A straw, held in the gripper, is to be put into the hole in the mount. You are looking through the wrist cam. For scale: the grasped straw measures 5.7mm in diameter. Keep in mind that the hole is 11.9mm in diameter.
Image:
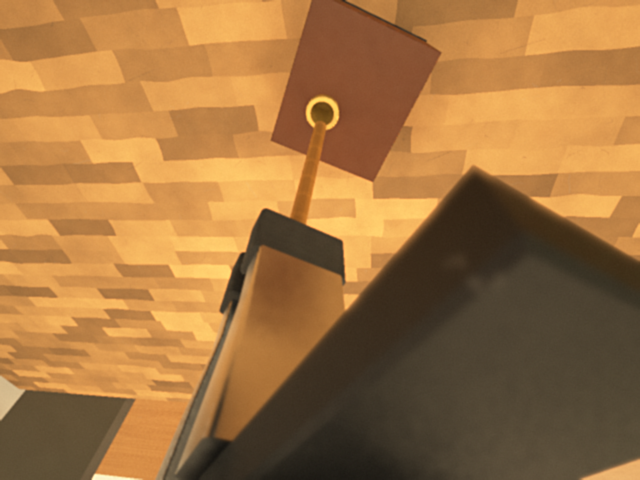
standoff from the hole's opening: 8.1 mm
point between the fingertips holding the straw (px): [285, 256]
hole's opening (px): [322, 114]
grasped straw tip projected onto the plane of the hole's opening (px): [321, 121]
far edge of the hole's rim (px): [318, 125]
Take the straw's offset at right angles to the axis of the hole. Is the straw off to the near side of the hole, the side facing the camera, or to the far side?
far
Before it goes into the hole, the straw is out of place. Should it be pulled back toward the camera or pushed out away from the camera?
Pulled back
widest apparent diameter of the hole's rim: 25 px
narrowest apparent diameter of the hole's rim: 24 px
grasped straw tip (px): [320, 126]
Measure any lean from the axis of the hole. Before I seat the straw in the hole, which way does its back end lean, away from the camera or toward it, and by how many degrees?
Away from the camera, by 8.1 degrees.
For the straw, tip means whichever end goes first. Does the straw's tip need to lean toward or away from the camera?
It needs to lean away from the camera.
